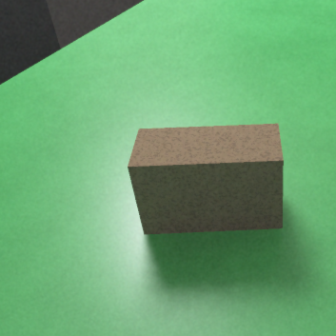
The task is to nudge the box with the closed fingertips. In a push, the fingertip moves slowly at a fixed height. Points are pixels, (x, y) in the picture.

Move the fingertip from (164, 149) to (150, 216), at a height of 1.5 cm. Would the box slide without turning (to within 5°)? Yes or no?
No
